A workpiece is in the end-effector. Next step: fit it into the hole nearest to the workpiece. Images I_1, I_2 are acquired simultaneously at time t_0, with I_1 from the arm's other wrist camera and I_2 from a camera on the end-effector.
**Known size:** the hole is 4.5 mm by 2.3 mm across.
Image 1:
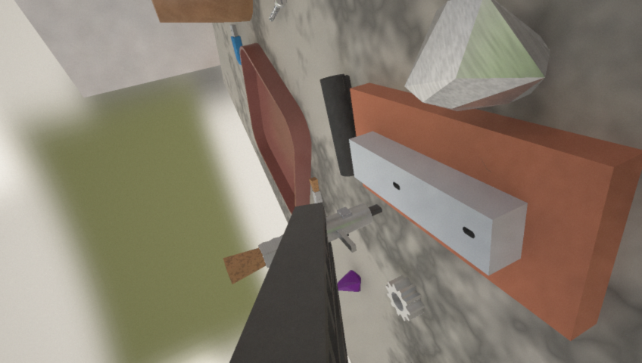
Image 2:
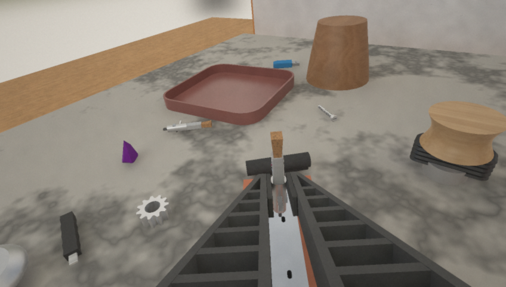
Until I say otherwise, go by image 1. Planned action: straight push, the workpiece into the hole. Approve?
Not yet. Shift the workpiece 5 mm toward the top of the picture and 3 mm to the far side. Then slide it straight in.
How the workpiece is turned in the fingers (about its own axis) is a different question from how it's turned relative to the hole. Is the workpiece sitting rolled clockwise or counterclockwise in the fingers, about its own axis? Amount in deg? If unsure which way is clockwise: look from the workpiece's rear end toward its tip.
Can't tell exactly from this view: probably between 27.0 degrees clockwise and 10.0 degrees counterclockwise. A closer look or another angle would help.
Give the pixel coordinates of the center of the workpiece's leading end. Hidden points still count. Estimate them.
(379, 208)
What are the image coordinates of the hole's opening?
(396, 185)
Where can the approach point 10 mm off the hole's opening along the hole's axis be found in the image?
(373, 195)
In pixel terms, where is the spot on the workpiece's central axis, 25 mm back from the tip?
(314, 235)
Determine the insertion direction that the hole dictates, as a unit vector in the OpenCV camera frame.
[0.90, -0.33, 0.29]
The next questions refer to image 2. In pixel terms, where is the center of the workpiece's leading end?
(280, 214)
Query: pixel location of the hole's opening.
(283, 219)
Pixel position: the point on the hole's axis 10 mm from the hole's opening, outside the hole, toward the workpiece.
(282, 208)
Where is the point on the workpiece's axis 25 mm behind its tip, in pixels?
(278, 182)
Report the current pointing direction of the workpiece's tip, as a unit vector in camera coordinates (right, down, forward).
[0.09, 0.82, 0.57]
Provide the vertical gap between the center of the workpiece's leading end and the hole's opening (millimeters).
11
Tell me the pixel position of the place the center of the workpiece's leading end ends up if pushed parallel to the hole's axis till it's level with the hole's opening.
(280, 227)
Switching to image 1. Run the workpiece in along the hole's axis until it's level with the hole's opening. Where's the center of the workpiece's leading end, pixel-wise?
(406, 196)
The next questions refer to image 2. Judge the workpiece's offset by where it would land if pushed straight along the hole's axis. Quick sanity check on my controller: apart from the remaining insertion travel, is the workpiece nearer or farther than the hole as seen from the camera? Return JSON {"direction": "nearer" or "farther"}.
{"direction": "nearer"}
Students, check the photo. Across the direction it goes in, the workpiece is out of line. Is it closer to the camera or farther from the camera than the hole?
Closer
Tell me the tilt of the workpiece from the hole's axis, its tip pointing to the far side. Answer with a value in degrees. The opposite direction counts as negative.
0.0
